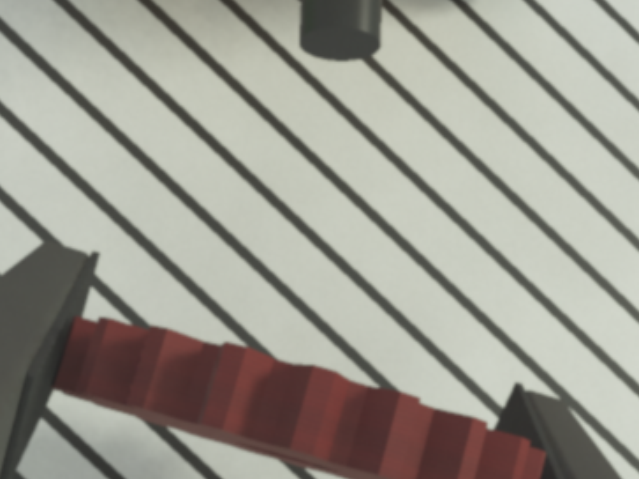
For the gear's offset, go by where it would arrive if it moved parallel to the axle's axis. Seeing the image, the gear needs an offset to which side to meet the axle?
The right
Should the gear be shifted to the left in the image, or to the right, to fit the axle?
It should be shifted to the right.
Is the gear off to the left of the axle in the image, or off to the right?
It's off to the left.
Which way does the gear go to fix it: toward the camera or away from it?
Toward the camera, 1.5 mm.
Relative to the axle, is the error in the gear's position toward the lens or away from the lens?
Away from the lens
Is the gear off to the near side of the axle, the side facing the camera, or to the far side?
far
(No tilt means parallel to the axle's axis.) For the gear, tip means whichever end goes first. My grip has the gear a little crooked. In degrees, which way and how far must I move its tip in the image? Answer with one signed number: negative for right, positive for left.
13°
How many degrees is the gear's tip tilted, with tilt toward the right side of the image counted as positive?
13°
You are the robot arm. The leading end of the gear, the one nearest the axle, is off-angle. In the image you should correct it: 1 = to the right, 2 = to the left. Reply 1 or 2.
2
